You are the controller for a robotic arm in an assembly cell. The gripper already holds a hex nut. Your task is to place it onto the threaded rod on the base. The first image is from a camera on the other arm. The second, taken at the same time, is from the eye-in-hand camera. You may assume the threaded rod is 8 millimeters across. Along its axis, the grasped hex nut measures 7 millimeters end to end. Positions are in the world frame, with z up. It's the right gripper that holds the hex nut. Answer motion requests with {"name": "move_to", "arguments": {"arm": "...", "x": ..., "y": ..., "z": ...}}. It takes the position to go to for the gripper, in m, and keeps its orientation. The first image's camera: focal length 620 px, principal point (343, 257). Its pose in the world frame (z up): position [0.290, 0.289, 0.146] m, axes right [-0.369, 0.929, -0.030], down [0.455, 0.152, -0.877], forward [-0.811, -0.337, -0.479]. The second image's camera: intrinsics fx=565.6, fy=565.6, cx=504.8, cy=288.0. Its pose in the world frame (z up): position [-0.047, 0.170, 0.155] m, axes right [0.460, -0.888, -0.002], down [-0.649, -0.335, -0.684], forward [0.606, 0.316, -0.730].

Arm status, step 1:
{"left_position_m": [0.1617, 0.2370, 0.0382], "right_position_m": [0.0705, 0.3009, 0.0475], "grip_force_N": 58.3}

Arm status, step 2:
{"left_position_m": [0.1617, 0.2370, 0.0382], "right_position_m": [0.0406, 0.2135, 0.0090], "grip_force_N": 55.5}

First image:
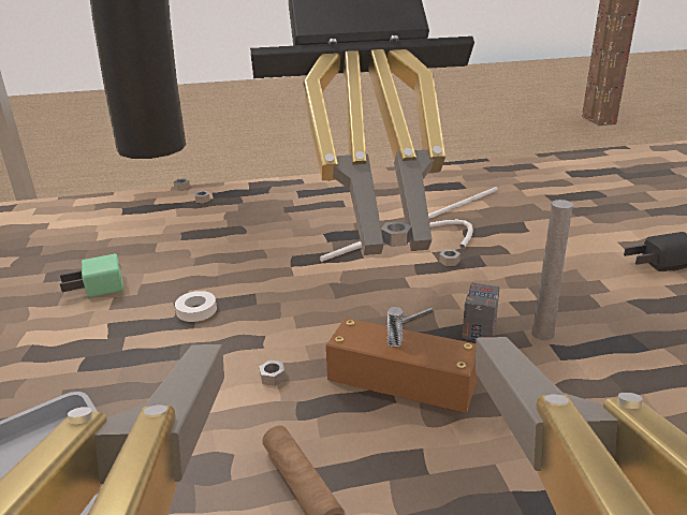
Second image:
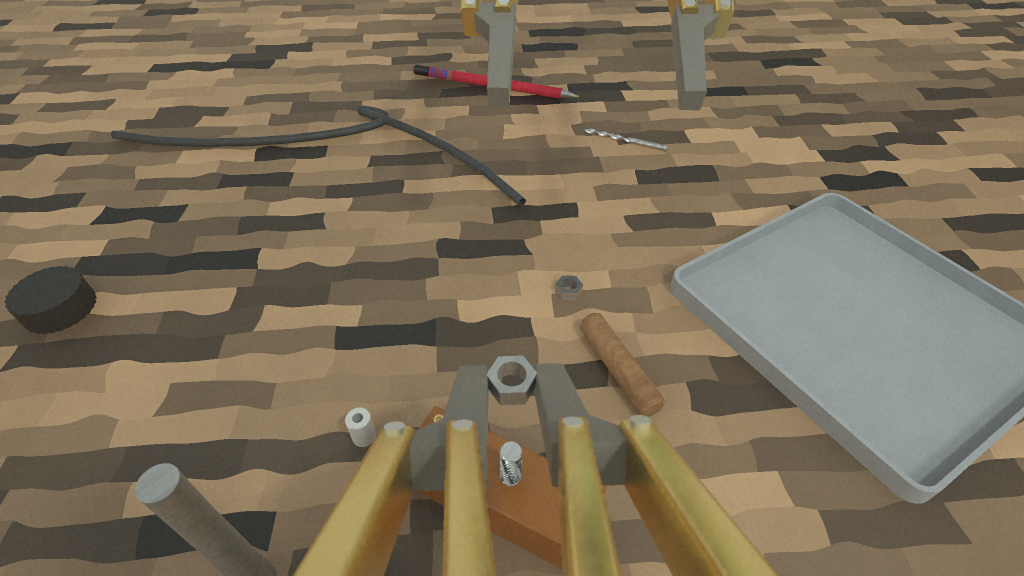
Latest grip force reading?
55.5 N
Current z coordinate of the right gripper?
0.0090 m
